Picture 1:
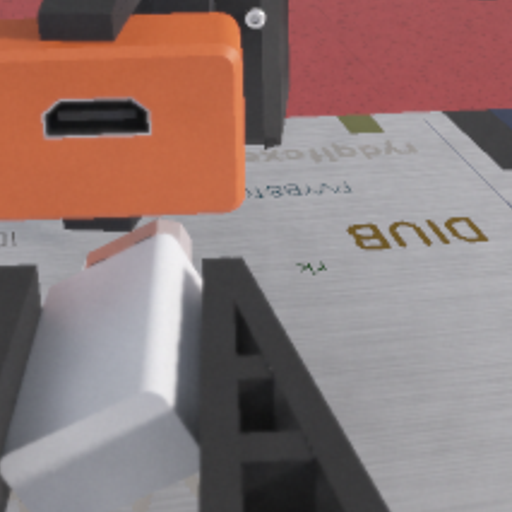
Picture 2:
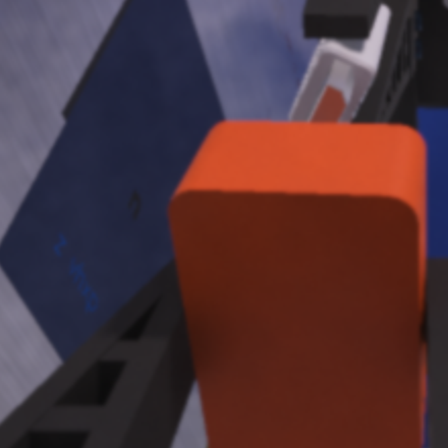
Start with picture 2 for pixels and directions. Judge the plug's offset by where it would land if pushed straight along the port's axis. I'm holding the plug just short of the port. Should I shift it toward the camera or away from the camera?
I should shift it away from the camera.
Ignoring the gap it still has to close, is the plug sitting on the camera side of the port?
Yes
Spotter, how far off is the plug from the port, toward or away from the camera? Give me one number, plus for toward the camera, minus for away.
+4.4 mm
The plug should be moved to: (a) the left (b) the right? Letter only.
b
